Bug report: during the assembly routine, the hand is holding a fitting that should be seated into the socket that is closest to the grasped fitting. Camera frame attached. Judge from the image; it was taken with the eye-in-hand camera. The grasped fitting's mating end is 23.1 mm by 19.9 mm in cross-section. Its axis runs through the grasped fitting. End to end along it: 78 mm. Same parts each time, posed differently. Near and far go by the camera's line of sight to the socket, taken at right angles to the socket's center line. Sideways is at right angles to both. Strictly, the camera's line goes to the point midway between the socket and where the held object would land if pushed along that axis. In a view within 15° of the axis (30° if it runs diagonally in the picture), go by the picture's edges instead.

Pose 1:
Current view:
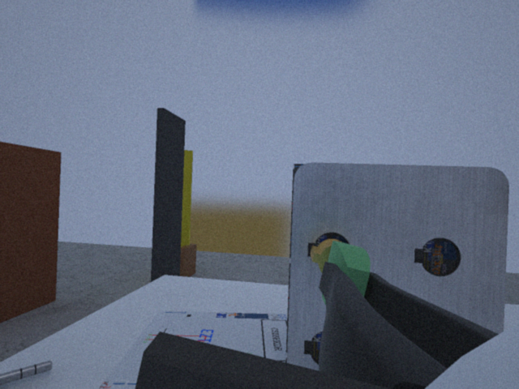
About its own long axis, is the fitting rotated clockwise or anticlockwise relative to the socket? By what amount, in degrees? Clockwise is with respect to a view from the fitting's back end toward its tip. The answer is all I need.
10.9° clockwise

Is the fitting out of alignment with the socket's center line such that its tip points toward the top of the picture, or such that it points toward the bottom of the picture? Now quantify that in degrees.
0.0°

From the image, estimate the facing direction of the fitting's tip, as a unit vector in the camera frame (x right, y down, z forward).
[0.12, 0.00, 0.99]

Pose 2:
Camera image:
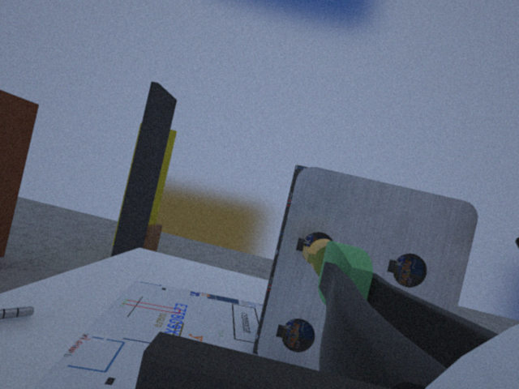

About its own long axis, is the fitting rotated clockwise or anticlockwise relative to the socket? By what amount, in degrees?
0.0°

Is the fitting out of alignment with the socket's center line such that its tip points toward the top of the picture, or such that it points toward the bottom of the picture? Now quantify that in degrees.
0.0°

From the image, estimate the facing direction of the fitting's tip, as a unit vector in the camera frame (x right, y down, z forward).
[0.03, 0.00, 1.00]

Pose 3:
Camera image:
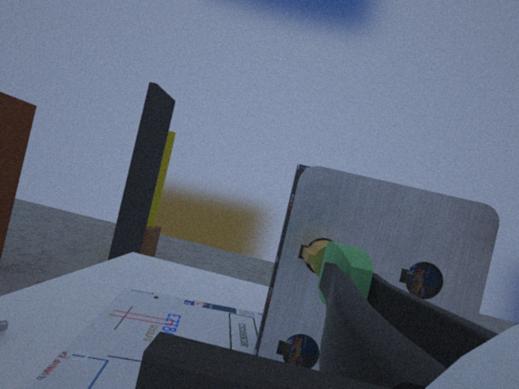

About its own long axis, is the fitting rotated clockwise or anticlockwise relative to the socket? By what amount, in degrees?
0.0°

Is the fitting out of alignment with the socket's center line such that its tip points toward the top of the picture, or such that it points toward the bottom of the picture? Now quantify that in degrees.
0.4° down

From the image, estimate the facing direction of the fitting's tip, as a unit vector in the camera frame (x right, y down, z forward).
[0.03, 0.02, 1.00]

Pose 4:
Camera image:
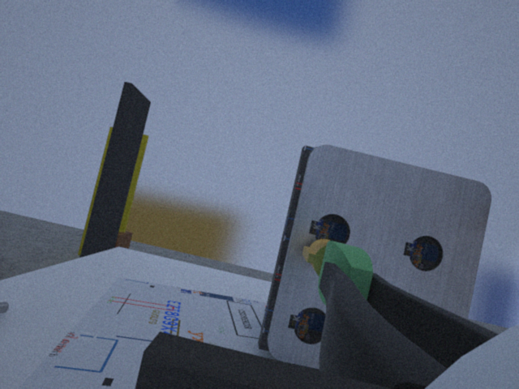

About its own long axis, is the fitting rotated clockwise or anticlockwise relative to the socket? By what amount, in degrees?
0.0°

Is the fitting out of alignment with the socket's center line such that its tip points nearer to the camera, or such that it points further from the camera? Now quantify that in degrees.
4.0° further

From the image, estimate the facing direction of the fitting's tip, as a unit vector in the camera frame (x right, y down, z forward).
[0.03, 0.00, 1.00]

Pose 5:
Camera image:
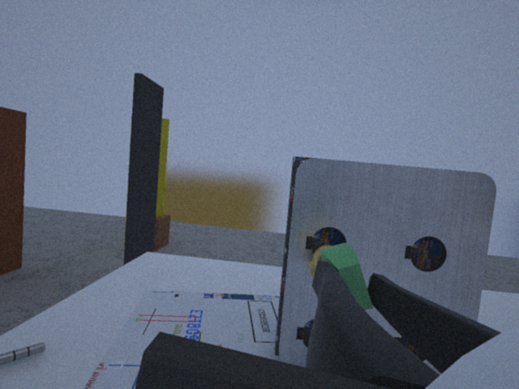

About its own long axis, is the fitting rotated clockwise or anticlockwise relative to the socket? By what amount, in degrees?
21.3° anticlockwise

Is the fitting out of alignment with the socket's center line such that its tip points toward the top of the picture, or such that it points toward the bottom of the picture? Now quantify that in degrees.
8.3° down

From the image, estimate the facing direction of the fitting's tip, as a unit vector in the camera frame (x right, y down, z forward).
[0.08, 0.07, 0.99]
